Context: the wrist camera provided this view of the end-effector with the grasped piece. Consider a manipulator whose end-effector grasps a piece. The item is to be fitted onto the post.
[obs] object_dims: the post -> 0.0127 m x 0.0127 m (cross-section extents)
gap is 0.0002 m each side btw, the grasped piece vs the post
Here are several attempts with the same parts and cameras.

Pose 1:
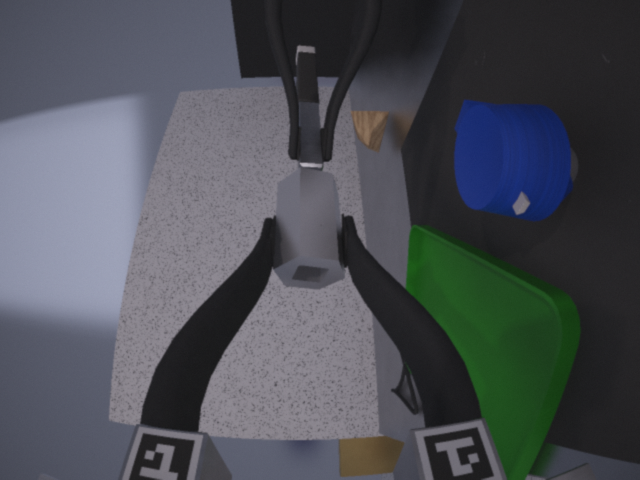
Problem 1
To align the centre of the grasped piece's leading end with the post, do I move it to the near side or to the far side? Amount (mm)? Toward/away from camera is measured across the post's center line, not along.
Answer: 2 mm to the far side
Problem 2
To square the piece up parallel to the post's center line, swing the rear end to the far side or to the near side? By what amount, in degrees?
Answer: 2.4° to the far side
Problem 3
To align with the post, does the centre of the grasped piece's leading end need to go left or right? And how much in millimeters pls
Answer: 1 mm right
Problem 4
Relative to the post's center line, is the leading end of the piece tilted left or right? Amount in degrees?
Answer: 1.0° right
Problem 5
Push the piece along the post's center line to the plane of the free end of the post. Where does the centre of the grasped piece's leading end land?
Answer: (308, 170)

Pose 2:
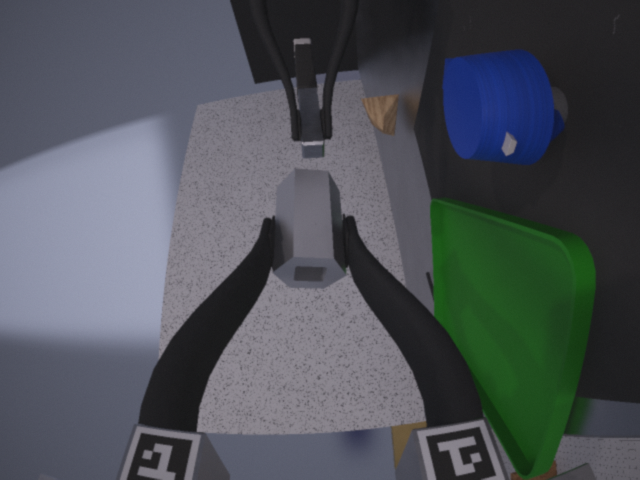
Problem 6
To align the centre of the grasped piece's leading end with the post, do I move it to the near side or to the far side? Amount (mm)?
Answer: 1 mm to the far side
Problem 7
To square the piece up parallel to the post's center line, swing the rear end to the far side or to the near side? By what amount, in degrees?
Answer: 2.0° to the far side
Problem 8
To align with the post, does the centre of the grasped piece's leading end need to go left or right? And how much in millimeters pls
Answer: 4 mm right
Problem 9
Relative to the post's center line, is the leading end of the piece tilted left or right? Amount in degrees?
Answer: 2.9° right
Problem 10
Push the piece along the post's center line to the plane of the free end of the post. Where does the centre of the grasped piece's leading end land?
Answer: (305, 150)

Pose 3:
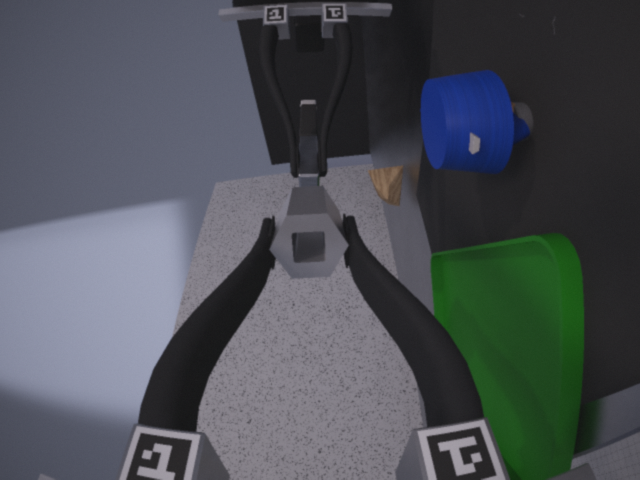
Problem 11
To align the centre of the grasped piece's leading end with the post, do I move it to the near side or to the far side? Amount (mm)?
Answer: 4 mm to the far side
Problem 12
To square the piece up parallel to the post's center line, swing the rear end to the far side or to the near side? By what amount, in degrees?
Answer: 20.7° to the far side
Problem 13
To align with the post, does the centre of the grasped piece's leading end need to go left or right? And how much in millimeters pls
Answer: 0 mm
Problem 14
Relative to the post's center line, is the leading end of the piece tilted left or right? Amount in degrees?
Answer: 0.3° right
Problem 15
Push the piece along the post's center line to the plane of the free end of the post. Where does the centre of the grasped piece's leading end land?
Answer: (308, 177)

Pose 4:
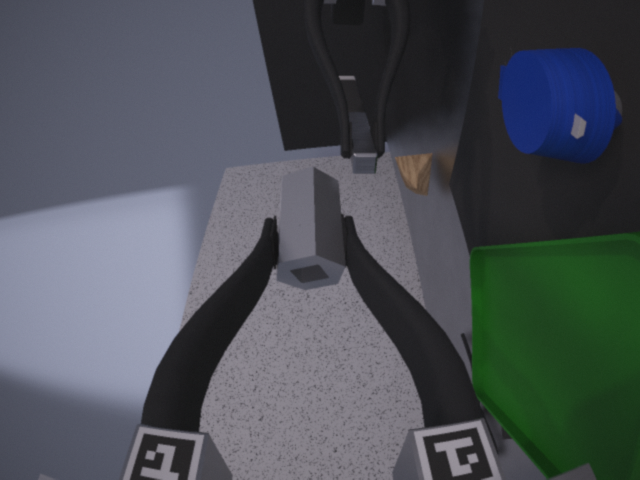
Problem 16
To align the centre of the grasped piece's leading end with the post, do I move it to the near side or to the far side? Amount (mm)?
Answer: 3 mm to the near side
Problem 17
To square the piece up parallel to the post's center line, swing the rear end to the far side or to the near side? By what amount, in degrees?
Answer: 12.0° to the near side
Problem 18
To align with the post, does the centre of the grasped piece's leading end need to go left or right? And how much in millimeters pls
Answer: 30 mm right
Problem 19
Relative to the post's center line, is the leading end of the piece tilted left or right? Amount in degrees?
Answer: 0.0°
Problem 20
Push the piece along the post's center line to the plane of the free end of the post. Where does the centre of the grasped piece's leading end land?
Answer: (308, 174)

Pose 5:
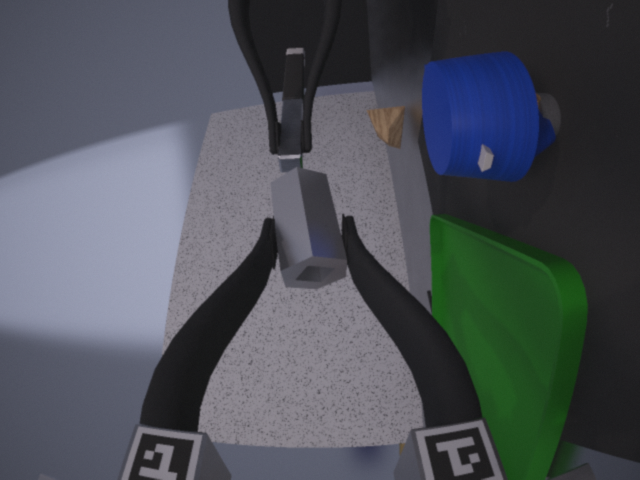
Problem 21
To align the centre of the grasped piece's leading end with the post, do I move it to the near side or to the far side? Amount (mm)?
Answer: 1 mm to the far side
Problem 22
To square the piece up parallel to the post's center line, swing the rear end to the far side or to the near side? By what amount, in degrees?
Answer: 0.7° to the near side
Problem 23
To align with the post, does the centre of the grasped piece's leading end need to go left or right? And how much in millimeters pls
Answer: 5 mm left
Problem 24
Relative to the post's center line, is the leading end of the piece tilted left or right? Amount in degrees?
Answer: 7.9° left
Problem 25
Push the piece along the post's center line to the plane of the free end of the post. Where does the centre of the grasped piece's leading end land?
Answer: (299, 164)

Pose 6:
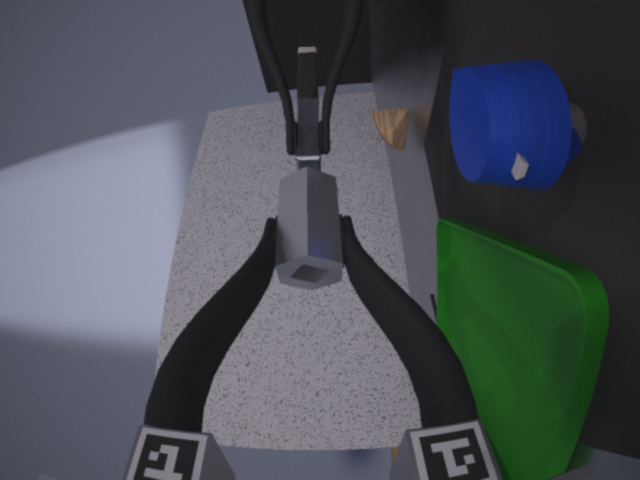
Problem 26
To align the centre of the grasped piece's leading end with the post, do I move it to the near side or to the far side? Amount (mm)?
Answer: 3 mm to the near side
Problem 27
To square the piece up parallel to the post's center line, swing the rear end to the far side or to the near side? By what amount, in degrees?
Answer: 0.0°
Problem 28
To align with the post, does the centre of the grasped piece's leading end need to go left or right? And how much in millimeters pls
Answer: 0 mm
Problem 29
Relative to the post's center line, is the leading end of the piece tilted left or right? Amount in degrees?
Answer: 0.0°
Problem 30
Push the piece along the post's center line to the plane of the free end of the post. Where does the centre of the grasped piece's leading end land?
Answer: (308, 170)

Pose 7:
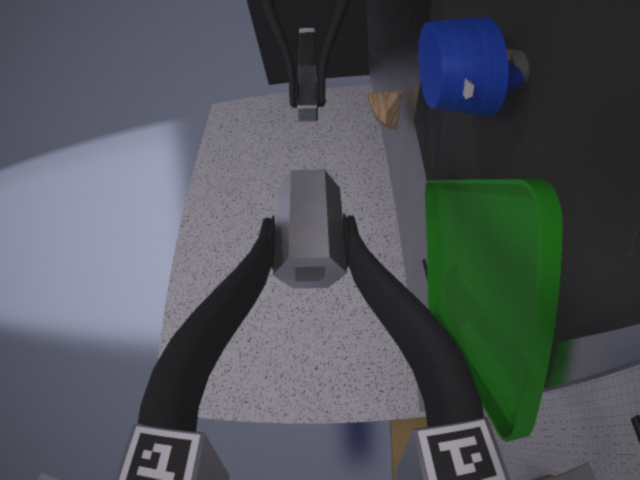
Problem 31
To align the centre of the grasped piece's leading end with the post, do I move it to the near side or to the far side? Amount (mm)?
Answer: 0 mm
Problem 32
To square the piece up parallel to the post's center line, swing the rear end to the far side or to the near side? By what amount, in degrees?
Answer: 0.0°
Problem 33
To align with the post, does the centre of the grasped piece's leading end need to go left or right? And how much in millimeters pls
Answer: 0 mm
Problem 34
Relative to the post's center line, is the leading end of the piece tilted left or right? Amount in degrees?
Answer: 0.0°
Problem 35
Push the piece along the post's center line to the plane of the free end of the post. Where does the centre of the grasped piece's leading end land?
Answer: (307, 114)

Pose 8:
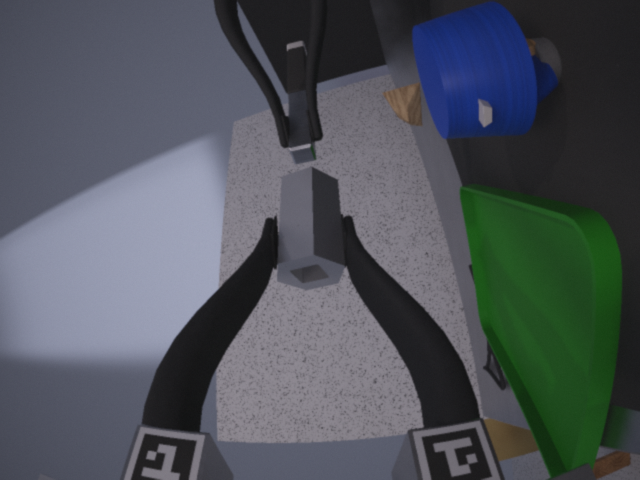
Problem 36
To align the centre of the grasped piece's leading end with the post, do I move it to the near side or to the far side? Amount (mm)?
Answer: 3 mm to the near side
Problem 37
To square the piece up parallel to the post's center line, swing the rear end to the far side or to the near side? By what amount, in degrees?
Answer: 0.5° to the far side
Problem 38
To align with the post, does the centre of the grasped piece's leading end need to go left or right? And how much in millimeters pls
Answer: 2 mm left
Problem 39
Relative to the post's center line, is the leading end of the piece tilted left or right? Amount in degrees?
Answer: 2.4° right
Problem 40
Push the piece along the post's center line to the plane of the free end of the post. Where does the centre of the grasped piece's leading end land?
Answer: (306, 159)
